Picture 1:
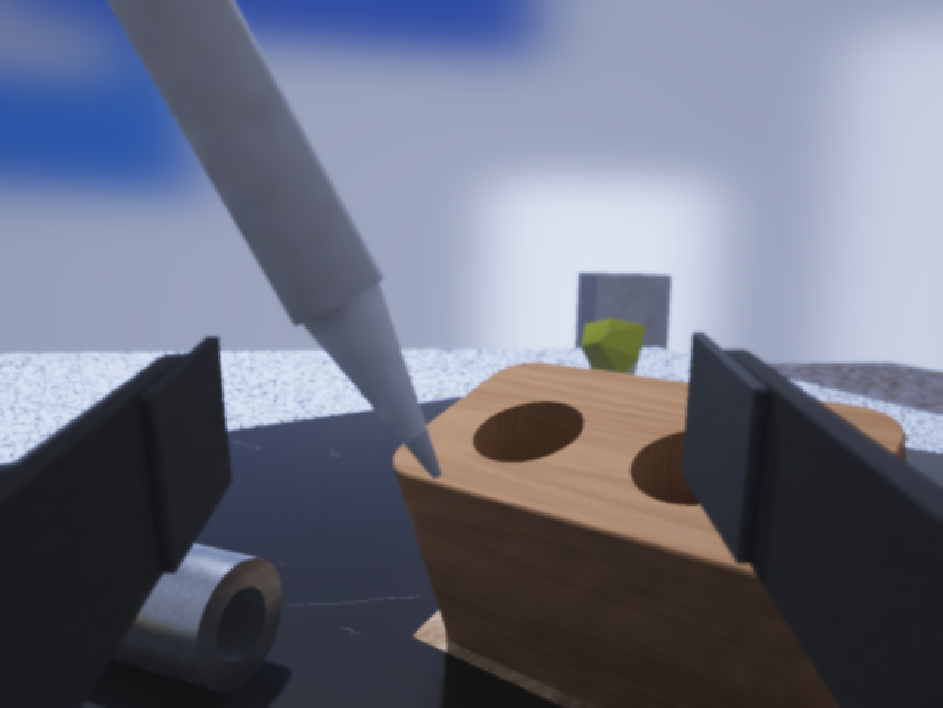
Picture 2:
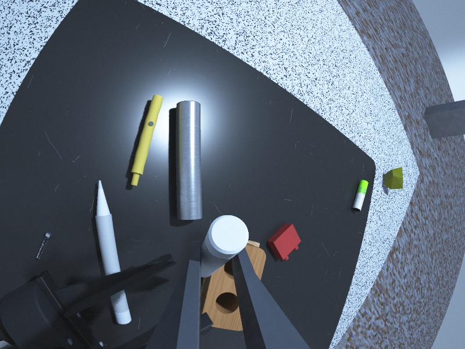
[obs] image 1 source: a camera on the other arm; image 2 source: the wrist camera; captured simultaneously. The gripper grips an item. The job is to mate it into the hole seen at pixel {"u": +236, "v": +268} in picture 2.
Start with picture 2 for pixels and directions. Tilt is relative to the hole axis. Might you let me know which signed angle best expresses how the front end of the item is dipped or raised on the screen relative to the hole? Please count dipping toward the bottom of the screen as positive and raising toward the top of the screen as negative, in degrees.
+18°
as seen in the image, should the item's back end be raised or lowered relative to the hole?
it should be lowered.
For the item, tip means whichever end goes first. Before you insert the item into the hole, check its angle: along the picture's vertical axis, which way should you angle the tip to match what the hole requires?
Up
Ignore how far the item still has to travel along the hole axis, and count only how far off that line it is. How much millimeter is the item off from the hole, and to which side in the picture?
31 mm to the left
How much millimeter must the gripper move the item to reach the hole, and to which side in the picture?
31 mm to the right
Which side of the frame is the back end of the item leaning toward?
Right
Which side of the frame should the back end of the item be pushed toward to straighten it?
Left
